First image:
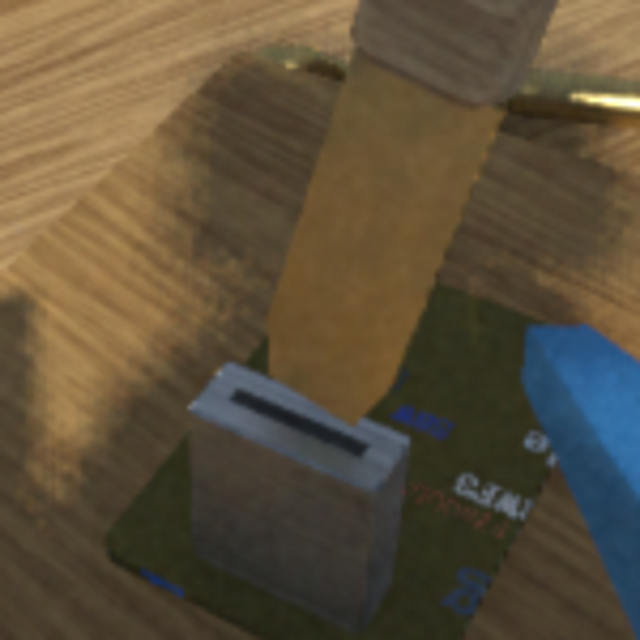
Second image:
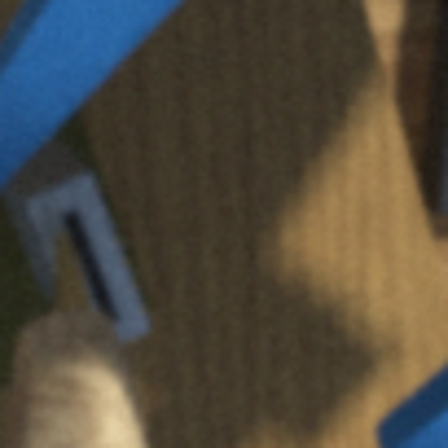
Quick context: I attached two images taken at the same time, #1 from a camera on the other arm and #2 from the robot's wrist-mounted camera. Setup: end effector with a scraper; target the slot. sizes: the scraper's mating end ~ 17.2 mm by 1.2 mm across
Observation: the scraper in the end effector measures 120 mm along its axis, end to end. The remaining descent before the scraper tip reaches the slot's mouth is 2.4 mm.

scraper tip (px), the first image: (311,400)
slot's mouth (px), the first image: (298,422)
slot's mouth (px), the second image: (91,268)
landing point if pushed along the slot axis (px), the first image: (310,413)
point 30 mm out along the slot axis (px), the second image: (150,342)
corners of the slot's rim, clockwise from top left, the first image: (238,387), (370,444), (361,458), (227,400)
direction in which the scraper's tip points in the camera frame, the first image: [-0.22, 0.78, 0.59]
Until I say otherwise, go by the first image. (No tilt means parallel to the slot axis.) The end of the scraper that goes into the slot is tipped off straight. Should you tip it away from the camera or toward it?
away
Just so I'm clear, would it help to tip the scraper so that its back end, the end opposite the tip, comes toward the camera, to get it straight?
Yes
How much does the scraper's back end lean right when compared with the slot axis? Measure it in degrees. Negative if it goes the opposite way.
13
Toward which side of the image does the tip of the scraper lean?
Left
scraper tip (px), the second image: (80,275)
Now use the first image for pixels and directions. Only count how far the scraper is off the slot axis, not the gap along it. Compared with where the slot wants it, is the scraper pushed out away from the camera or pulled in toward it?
Pushed out
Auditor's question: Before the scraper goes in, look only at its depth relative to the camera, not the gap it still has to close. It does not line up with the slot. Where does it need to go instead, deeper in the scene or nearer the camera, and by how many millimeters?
Nearer the camera, 1.6 mm
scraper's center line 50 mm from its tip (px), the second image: (80,391)
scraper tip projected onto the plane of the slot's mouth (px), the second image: (76,270)
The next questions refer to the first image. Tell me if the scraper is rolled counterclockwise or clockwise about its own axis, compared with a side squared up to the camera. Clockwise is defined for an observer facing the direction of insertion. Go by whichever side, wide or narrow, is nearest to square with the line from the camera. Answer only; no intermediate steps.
clockwise
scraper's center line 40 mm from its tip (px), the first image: (413,119)
